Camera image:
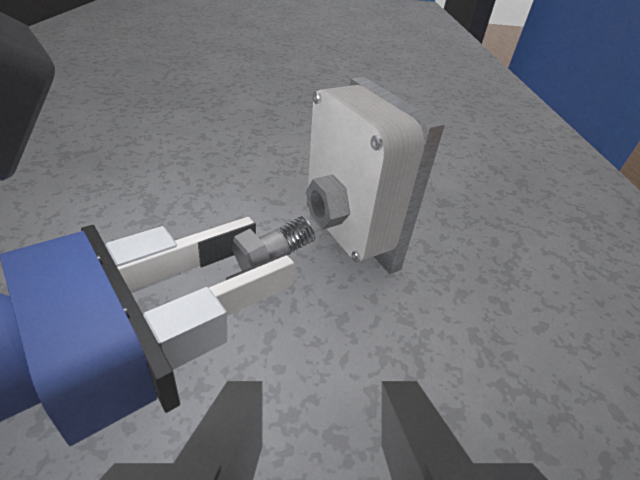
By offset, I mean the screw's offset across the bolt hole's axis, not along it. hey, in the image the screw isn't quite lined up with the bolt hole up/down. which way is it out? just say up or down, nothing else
down

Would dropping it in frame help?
No

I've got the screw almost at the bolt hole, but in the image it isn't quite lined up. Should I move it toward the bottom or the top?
top

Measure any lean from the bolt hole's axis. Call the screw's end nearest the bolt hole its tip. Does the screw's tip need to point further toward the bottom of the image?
Yes

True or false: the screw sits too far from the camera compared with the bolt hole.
True

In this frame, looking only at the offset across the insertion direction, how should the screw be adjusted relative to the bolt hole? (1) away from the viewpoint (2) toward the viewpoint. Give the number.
2
